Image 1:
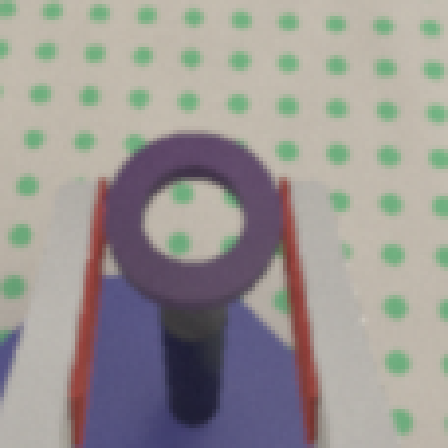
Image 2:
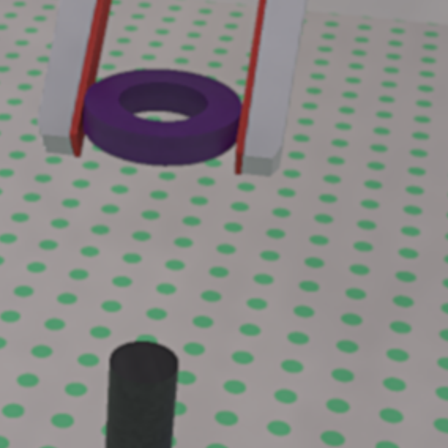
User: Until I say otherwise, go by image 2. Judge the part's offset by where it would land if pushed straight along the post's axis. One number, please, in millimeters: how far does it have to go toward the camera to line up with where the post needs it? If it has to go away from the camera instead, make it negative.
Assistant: +1.6 mm
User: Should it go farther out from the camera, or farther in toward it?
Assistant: Farther in toward the camera, 1.6 mm.
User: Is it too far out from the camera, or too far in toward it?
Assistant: Too far out from the camera, 1.6 mm.
